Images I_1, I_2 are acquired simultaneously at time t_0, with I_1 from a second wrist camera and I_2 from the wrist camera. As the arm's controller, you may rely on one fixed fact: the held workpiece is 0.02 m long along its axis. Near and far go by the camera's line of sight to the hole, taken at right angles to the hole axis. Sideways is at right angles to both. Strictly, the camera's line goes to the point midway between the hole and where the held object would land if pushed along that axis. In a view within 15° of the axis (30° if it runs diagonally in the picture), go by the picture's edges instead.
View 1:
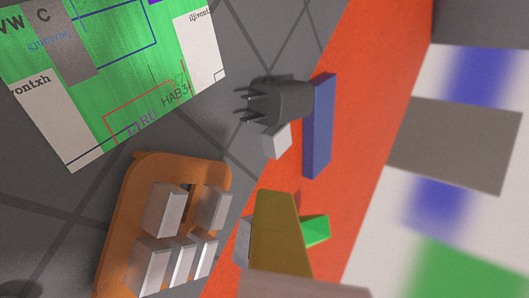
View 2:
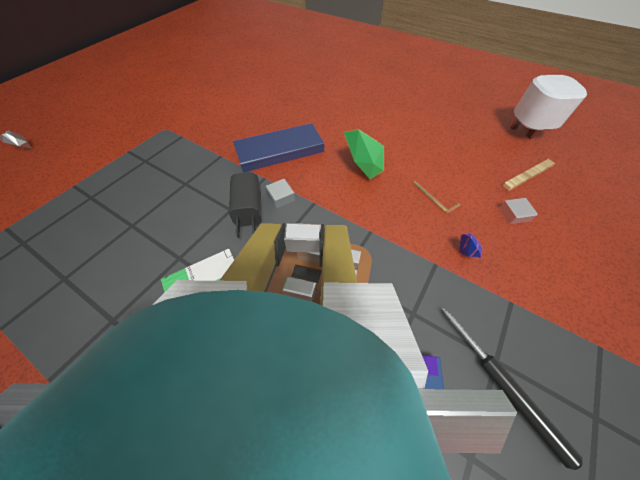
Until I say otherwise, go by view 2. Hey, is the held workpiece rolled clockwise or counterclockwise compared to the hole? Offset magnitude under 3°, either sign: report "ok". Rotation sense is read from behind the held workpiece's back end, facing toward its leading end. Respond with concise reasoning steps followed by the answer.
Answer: Across its leading end, its midline runs from (289, 244) to (318, 245)
Matched to the hole, that would run from (289, 241) to (318, 248)
So it's rolled about 13° counterclockwise
Answer: Counterclockwise

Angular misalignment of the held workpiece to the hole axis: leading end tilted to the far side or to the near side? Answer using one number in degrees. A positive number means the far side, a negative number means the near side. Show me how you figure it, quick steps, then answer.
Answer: If it were straight, the held workpiece would be seen about 32° from end-on
It's seen about 23° from end-on
Its back end leans 32 - 23 = 9° to the near side, so its leading end points to the far side
Answer: 9
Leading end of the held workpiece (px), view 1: (243, 235)
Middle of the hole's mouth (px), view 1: (182, 203)
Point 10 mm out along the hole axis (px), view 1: (196, 211)
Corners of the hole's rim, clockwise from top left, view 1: (180, 183), (196, 184), (184, 223), (167, 224)
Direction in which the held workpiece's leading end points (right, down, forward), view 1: [-0.71, -0.30, 0.64]
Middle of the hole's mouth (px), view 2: (306, 273)
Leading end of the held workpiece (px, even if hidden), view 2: (304, 245)
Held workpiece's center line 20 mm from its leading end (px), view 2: (302, 231)
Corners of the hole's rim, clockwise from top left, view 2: (295, 264), (322, 270), (318, 283), (291, 276)
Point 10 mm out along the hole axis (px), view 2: (305, 267)
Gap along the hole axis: 38.8 mm
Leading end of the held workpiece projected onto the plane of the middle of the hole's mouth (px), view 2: (307, 271)
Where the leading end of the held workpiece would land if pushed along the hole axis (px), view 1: (185, 203)
